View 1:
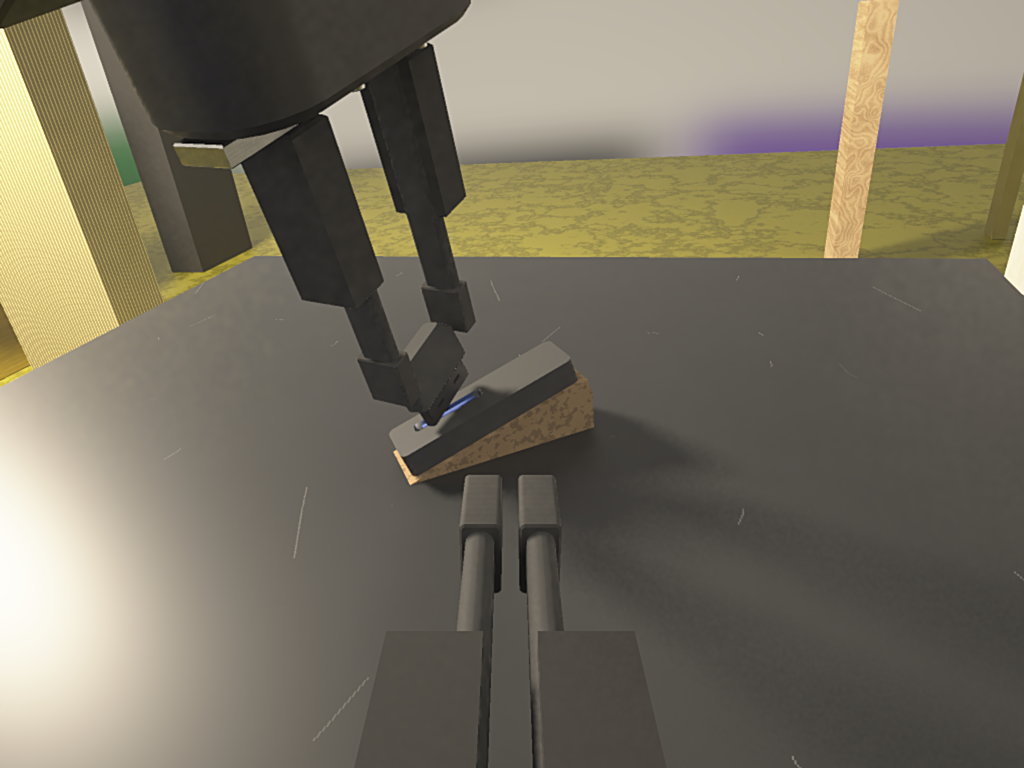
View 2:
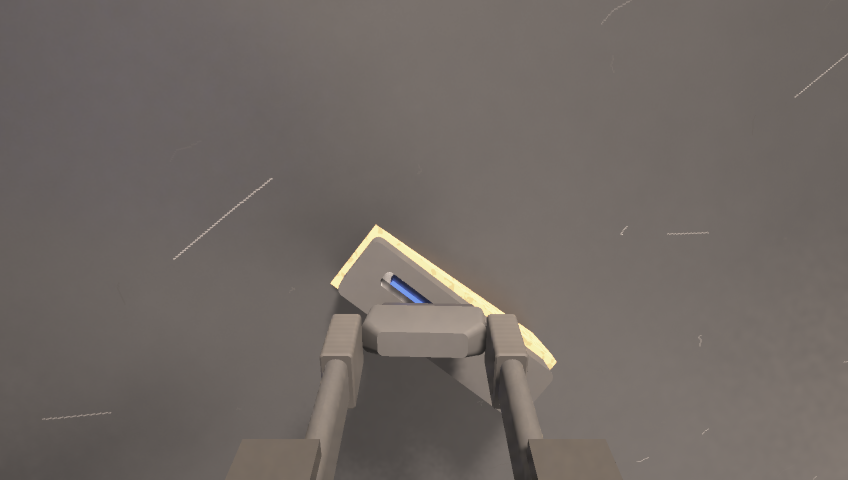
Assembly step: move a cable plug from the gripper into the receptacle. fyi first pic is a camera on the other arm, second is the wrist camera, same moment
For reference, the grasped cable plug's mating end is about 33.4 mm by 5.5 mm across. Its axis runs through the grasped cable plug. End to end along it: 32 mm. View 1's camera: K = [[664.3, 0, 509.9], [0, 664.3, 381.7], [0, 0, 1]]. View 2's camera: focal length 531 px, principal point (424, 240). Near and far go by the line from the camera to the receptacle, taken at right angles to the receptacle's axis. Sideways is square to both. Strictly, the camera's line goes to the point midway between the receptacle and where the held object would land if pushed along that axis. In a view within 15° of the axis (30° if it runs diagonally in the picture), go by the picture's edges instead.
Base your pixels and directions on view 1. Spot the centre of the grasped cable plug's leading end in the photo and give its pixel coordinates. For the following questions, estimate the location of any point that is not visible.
(448, 398)

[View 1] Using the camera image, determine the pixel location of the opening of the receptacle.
(448, 409)

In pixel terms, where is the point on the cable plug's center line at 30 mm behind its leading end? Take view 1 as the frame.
(418, 348)

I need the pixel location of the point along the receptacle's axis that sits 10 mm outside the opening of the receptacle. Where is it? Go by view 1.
(439, 392)

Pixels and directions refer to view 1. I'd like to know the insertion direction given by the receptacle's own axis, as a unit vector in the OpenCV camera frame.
[0.35, 0.77, 0.54]

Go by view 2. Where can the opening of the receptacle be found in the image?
(420, 304)

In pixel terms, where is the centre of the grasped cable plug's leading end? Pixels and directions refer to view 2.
(428, 310)

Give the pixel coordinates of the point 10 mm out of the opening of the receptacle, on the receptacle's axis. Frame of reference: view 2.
(421, 312)

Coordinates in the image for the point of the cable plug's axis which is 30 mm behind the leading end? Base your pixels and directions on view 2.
(422, 341)

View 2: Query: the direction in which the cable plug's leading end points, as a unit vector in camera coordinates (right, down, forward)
[0.06, -0.19, 0.98]

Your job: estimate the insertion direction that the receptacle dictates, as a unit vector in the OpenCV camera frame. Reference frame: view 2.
[-0.02, -0.17, 0.99]

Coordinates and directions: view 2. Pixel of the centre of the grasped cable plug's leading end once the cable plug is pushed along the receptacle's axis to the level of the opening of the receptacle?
(427, 306)

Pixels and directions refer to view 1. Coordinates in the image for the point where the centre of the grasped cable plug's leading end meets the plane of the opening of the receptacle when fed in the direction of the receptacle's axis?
(452, 406)

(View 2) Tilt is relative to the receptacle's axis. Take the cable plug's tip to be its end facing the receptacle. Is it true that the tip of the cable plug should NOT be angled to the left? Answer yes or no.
no

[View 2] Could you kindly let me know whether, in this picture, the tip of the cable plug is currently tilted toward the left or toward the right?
The tip is tilted toward the right.

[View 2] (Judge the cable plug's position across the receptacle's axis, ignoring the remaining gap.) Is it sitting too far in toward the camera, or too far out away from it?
Too far out away from it

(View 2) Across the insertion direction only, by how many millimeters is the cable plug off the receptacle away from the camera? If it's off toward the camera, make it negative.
+1.1 mm

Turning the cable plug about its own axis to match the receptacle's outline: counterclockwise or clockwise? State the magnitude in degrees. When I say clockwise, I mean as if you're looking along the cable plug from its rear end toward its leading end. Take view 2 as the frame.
Clockwise, 38 degrees

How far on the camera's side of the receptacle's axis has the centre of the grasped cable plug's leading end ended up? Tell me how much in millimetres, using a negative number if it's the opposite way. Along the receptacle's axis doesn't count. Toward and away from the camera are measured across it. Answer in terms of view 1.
-1.1

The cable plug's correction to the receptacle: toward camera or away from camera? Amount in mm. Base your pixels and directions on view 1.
Toward camera, 1.1 mm.
